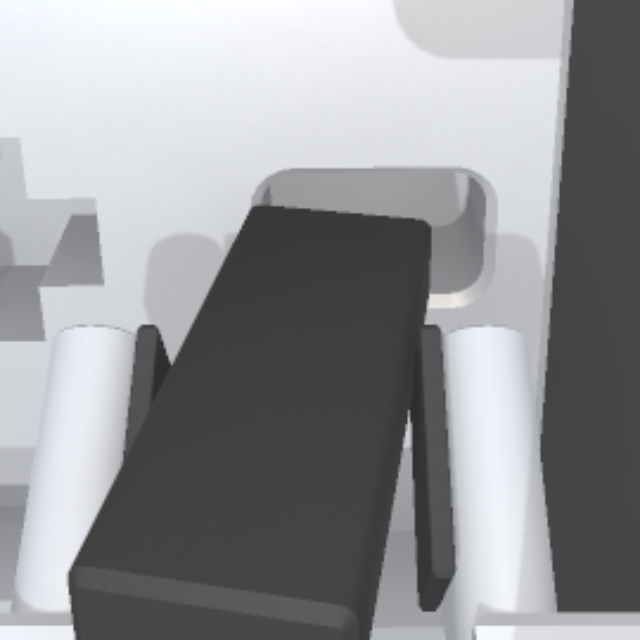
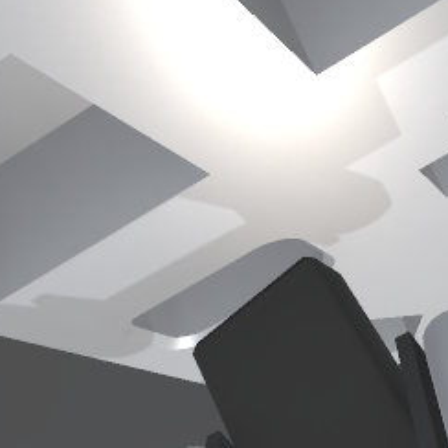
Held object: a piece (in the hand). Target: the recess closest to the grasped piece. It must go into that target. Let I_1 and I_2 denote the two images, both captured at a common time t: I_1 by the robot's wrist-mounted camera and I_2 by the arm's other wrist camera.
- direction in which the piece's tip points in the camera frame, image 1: [0.18, -0.38, 0.91]
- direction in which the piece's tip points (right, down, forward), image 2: [-0.44, -0.60, 0.67]
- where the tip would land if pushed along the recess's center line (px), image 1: [340, 235]
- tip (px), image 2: [265, 307]
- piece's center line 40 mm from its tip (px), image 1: [245, 542]

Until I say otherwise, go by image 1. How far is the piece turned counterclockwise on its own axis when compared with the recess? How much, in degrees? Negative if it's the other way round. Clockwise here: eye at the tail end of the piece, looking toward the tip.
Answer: -0.6

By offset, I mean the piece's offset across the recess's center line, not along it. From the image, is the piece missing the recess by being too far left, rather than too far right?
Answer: Yes

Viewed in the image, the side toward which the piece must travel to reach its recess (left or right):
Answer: Right

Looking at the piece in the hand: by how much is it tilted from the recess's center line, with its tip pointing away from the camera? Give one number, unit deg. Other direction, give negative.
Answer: -0.6
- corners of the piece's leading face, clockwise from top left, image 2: [195, 344], [304, 255], [332, 272], [229, 356]
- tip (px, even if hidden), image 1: [340, 249]

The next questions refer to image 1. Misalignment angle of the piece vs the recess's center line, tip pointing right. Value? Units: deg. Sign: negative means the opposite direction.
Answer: 10.4

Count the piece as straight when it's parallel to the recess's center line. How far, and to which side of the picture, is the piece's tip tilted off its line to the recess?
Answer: 10.4° to the right
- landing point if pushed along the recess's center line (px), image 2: [257, 285]
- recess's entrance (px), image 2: [231, 297]
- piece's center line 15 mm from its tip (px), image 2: [324, 417]
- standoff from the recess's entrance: 3.1 mm
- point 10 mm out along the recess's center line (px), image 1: [377, 291]
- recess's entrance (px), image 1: [374, 240]
